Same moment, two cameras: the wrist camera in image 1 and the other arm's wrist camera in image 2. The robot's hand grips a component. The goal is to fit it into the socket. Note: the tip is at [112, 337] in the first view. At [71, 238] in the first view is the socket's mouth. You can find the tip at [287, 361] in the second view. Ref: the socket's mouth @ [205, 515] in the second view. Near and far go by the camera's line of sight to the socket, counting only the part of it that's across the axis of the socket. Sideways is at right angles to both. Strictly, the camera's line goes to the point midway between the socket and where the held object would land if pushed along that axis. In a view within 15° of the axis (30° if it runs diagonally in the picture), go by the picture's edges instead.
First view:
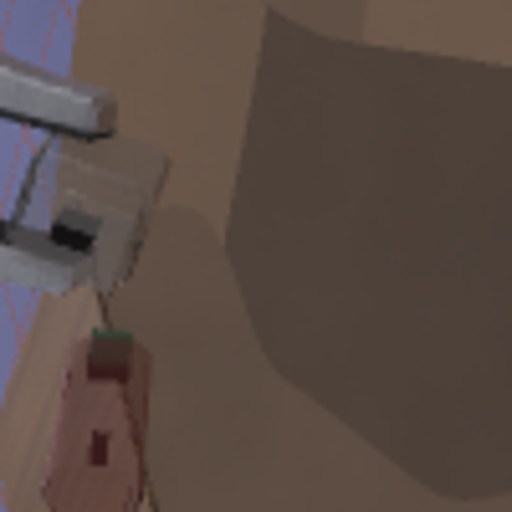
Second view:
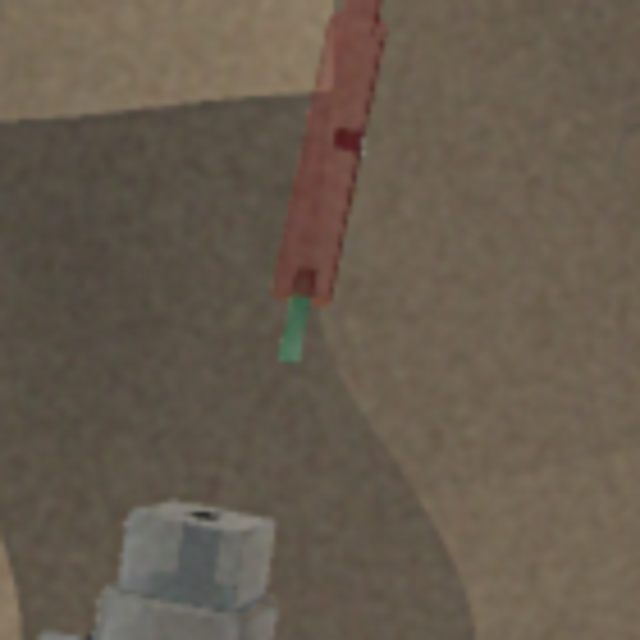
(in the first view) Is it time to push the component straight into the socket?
No. Swing the component's back end 5.2° left, pivoting on its tip. Twist it 14.8° clockwise, as seen from its back end. Shift the component 9.3 mm left and 3.3 mm toward the camera. Then guide it straight in.
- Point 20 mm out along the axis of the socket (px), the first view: [43, 295]
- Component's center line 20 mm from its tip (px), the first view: [102, 416]
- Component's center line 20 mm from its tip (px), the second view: [326, 174]
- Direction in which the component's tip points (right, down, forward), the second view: [-0.20, 0.98, -0.08]
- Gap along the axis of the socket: 16.1 mm
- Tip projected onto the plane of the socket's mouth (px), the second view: [262, 515]
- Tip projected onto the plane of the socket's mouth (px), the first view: [129, 289]
